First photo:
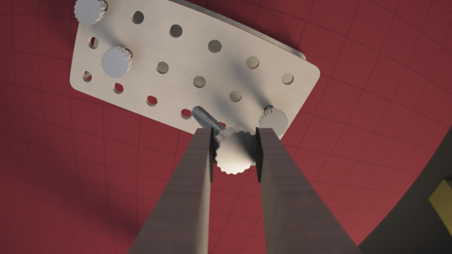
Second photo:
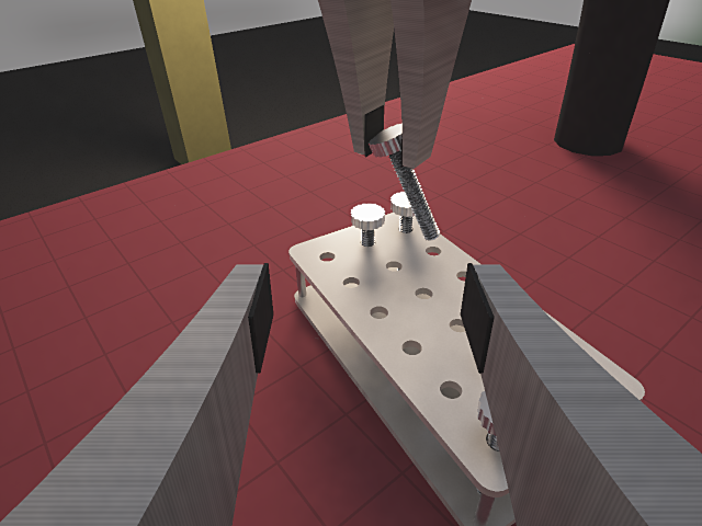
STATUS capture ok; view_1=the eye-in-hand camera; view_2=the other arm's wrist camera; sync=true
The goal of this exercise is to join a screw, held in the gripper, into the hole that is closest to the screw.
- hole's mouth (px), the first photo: (199, 82)
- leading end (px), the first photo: (197, 112)
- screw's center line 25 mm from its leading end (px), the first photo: (212, 127)
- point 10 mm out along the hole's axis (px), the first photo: (197, 87)
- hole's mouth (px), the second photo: (423, 293)
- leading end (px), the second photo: (432, 236)
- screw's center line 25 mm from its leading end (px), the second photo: (413, 191)
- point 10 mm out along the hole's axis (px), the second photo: (425, 278)
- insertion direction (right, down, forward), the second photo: [0.02, 0.80, 0.60]
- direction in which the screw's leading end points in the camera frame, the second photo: [0.42, 0.79, 0.44]
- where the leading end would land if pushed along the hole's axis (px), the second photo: (428, 285)
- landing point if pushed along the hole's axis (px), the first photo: (201, 91)
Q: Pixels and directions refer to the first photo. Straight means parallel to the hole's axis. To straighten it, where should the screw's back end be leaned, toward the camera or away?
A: It should be leaned away from the camera.
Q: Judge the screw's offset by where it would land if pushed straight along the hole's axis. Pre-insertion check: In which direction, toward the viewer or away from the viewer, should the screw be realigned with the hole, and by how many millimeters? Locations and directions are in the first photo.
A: Toward the viewer, 6.4 mm
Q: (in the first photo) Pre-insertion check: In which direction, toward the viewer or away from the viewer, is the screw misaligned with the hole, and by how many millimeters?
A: Away from the viewer, 6.4 mm
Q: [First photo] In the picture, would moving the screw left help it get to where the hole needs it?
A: Yes
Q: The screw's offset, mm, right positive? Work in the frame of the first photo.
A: 3.3 mm
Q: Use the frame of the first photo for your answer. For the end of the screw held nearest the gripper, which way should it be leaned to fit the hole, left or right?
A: left
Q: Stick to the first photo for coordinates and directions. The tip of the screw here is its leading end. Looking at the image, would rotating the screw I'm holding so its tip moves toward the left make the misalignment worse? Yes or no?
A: Yes
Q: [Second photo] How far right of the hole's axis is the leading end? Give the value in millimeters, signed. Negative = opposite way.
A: +1.7
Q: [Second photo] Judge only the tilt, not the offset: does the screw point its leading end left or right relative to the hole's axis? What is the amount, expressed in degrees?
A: 25 degrees right
